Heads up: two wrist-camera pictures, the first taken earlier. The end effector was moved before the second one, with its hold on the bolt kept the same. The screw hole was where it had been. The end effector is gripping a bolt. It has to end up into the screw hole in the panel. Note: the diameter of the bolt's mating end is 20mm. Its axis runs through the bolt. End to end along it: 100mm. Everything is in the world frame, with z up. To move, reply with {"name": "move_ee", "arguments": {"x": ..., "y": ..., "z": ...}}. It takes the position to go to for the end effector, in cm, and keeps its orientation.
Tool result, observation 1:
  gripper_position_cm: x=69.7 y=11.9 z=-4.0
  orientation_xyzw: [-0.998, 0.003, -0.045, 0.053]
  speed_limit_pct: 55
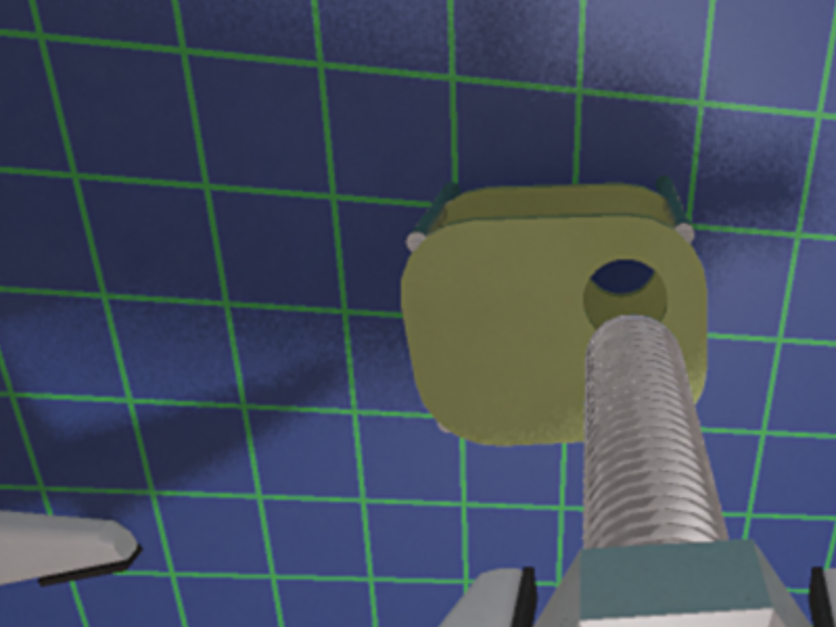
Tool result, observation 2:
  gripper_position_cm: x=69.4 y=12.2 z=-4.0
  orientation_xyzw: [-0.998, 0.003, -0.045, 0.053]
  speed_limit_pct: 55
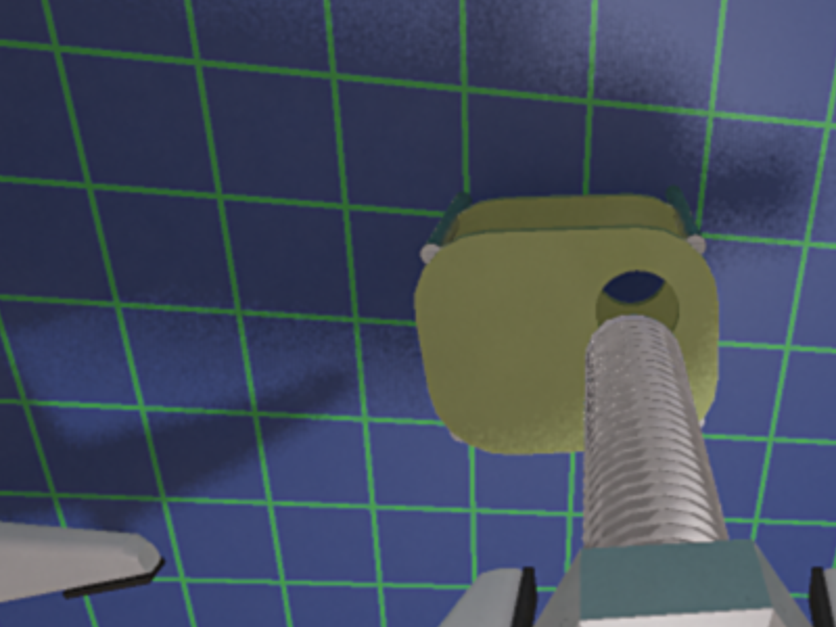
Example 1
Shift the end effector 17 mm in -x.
{"name": "move_ee", "arguments": {"x": 67.7, "y": 12.2, "z": -4.0}}
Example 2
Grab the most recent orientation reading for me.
[-0.998, 0.003, -0.045, 0.053]
